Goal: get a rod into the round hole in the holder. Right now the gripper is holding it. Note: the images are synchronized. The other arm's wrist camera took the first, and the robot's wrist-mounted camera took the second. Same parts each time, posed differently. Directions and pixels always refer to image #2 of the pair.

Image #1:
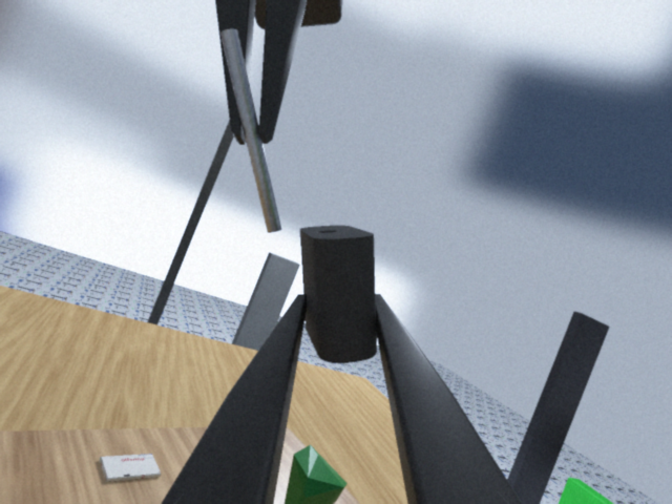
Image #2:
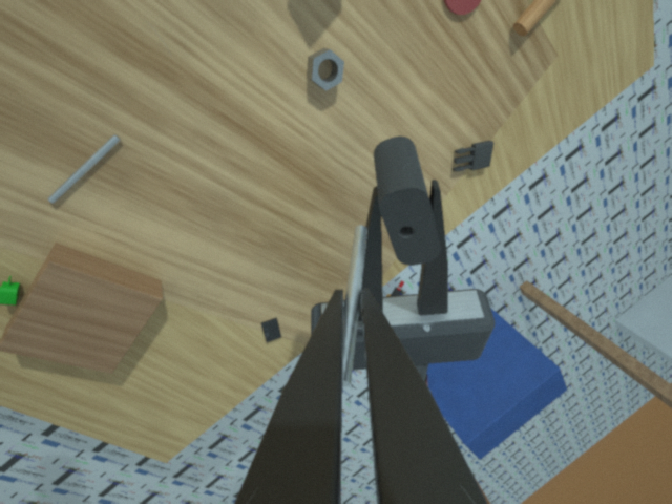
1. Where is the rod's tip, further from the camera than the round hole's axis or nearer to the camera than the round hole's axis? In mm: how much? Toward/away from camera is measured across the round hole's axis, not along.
5.5 mm nearer
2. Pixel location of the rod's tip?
(361, 229)
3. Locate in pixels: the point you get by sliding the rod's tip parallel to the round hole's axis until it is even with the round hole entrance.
(361, 228)
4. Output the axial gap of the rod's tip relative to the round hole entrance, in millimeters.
0.6

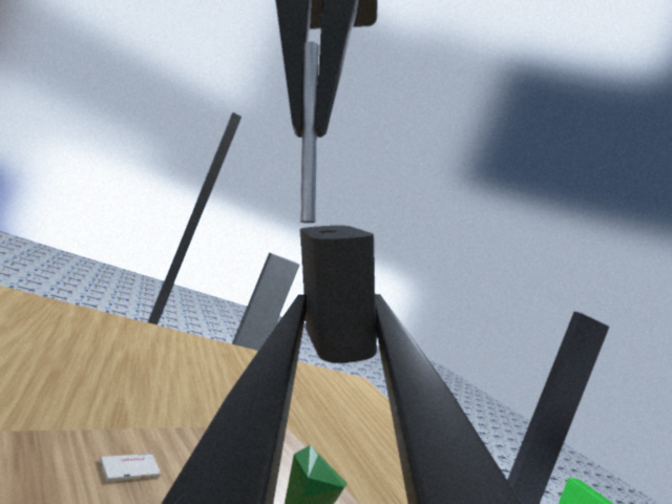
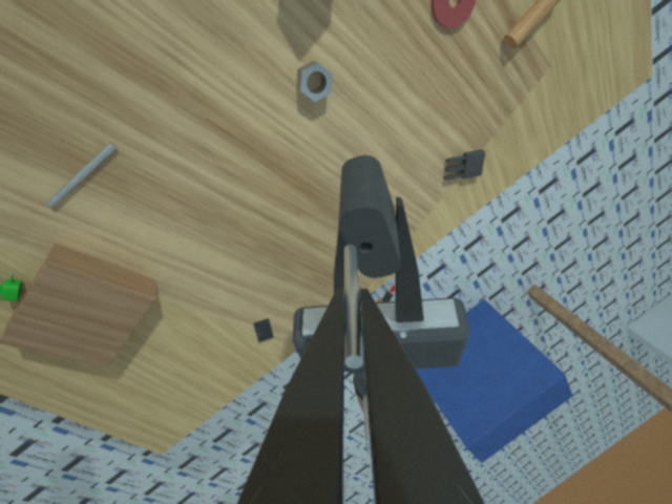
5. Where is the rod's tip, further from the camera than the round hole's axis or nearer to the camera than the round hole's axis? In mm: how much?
1.9 mm nearer
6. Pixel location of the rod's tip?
(350, 249)
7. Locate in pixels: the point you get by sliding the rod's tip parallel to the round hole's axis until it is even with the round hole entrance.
(350, 244)
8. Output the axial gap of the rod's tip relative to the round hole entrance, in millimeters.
3.6

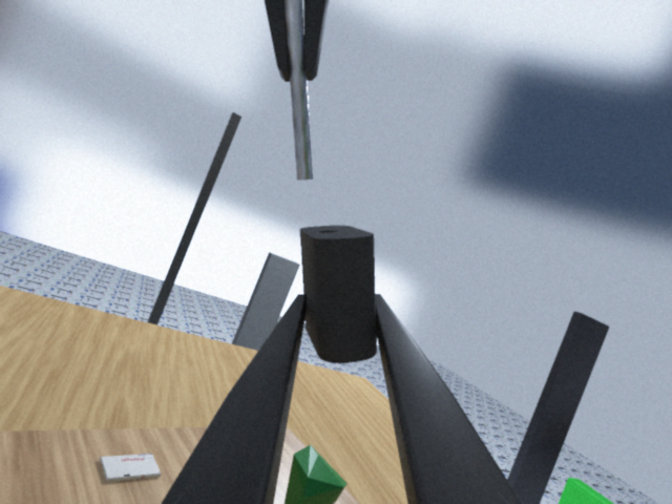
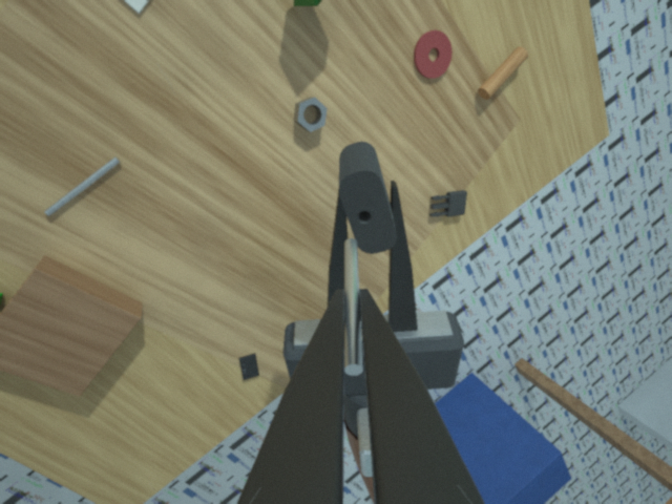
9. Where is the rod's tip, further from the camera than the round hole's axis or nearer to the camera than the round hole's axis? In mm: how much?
2.8 mm further
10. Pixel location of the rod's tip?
(351, 243)
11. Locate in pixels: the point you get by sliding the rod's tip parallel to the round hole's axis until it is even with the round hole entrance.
(350, 223)
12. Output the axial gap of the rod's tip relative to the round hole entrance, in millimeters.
18.7

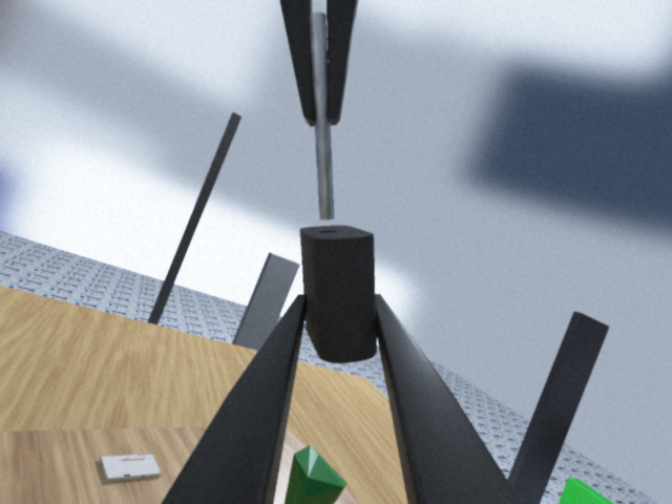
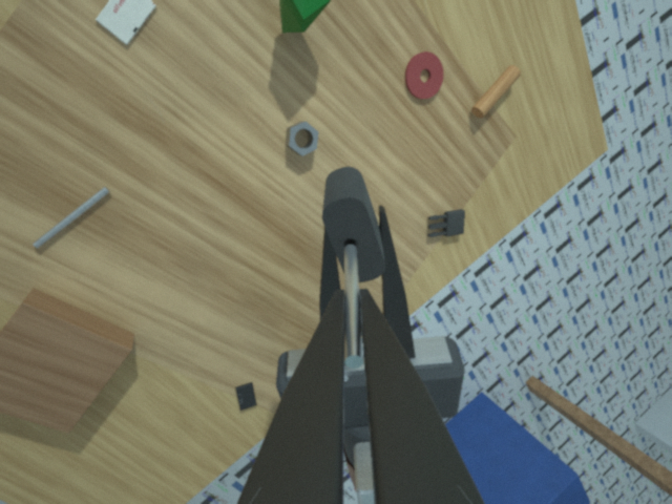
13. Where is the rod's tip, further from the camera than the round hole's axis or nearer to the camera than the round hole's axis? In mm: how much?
0.0 mm
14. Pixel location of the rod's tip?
(350, 249)
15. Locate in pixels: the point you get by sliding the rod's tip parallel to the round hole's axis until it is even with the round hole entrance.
(350, 245)
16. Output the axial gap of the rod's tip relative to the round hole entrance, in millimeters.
4.4
